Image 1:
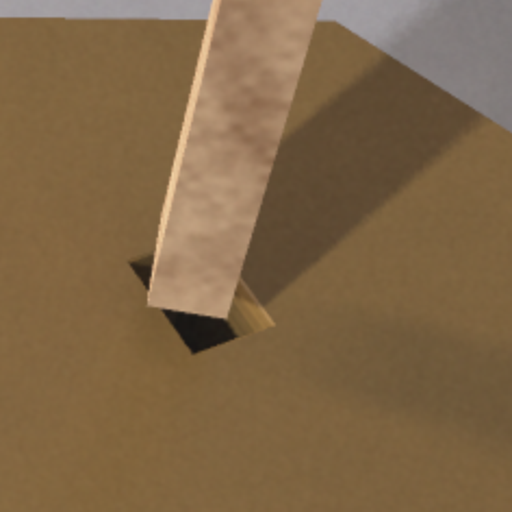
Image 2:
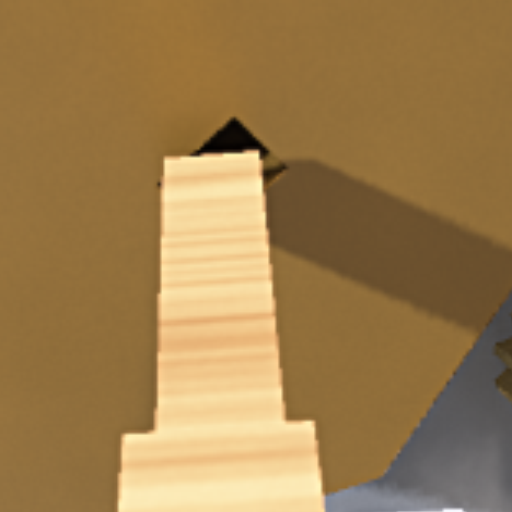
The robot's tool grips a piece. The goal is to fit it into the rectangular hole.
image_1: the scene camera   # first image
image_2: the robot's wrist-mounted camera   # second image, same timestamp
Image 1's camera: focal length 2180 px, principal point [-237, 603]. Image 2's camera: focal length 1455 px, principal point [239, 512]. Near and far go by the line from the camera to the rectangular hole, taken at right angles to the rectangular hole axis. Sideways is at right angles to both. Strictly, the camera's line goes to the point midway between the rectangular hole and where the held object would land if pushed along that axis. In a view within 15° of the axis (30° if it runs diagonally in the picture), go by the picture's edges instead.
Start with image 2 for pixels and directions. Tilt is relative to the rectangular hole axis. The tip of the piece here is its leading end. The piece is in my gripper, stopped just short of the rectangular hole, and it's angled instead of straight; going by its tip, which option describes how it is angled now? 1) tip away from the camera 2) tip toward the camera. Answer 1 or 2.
1

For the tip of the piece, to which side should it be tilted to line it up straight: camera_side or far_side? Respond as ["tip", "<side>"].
["tip", "camera_side"]

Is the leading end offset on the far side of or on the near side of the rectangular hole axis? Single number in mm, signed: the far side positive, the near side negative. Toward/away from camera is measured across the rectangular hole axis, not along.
-1.9

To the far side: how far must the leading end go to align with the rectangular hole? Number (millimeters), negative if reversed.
1.9

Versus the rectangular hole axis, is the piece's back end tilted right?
No

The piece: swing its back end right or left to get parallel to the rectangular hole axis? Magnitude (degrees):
4 deg right

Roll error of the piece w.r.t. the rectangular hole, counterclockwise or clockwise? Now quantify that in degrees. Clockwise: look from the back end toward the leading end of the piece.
38 deg clockwise

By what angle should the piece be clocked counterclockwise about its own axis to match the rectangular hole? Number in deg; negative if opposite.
38
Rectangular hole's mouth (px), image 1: [200, 292]
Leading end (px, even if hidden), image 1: [192, 269]
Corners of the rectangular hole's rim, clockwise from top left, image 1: [129, 261], [207, 234], [272, 324], [193, 352]
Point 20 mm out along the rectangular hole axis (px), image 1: [251, 158]
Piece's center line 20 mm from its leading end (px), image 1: [227, 139]
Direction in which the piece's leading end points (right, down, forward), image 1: [0.01, 0.46, 0.89]
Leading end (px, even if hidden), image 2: [214, 184]
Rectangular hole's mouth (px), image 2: [221, 177]
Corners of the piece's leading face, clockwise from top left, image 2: [167, 160], [255, 153], [259, 208], [173, 214]
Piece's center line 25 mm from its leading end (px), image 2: [217, 288]
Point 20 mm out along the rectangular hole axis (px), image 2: [239, 265]
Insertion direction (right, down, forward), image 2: [-0.11, -0.66, 0.74]
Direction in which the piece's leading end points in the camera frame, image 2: [-0.03, -0.62, 0.79]
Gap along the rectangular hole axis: 4.5 mm
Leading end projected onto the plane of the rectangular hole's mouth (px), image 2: [210, 166]
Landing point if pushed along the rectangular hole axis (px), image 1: [182, 298]
